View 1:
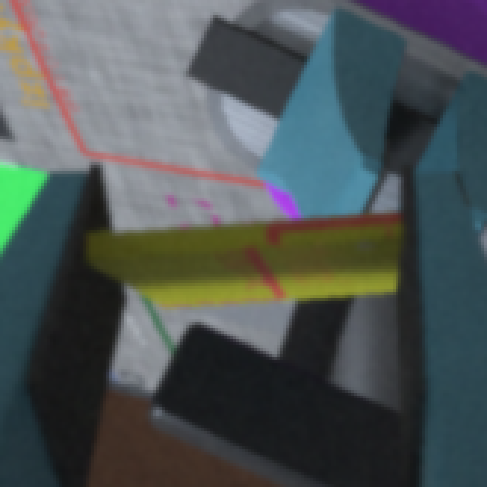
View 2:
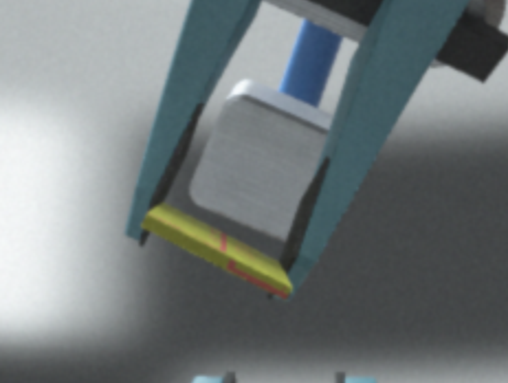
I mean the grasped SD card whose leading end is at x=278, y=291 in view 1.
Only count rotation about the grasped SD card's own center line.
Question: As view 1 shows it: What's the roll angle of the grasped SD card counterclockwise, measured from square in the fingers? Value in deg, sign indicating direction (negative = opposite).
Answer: 5
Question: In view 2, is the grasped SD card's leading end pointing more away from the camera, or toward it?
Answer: toward
